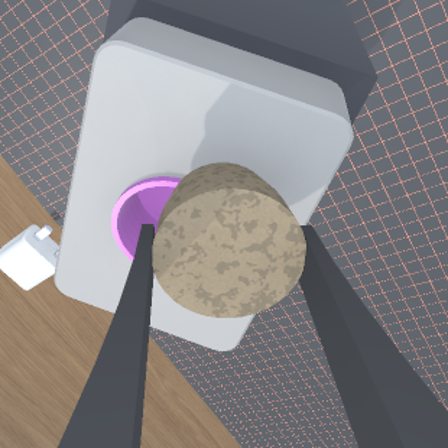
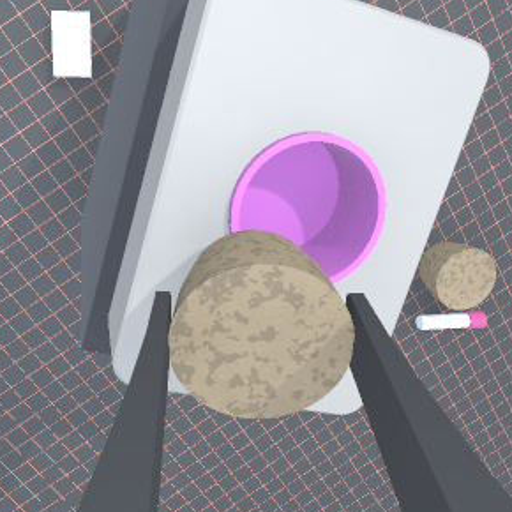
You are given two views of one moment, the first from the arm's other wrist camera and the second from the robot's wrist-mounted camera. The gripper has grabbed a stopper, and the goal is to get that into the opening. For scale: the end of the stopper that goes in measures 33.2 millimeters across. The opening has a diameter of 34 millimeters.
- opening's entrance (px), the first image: (170, 233)
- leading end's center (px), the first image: (220, 209)
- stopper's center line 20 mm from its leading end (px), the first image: (227, 252)
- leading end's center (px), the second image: (251, 286)
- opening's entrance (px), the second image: (310, 215)
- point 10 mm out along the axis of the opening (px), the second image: (328, 227)
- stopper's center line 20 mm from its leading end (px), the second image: (259, 339)
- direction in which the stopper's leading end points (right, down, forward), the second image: [0.01, -0.39, 0.92]
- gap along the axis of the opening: 4.6 mm
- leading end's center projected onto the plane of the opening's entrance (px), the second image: (245, 278)
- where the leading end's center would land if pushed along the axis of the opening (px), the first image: (222, 200)
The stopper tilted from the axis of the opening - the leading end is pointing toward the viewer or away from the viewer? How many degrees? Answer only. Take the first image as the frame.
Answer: away, 10°
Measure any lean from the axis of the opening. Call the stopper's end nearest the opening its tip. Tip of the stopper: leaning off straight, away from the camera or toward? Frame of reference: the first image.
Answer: Away
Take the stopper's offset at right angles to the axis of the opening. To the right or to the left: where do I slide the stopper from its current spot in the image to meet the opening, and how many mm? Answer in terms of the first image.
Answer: To the left, 11.8 mm
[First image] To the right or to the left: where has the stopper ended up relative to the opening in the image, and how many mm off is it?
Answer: To the right, 11.8 mm
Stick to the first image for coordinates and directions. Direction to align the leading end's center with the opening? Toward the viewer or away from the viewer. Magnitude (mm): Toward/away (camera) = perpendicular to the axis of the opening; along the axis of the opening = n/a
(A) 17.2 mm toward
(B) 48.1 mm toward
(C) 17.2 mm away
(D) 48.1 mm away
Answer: C
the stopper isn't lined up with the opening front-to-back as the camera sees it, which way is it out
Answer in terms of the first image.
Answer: forward, toward the camera
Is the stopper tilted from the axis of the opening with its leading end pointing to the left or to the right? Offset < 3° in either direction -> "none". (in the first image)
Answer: left
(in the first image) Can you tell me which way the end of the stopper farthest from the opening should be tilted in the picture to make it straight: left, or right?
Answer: Left
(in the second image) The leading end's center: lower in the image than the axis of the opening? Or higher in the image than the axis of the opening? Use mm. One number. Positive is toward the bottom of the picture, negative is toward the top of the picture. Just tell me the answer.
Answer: 14.5
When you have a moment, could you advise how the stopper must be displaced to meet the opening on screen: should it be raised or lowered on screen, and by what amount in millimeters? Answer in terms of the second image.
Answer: Raised, 14.5 mm
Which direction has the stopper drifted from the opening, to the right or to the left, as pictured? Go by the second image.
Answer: It has drifted to the left.
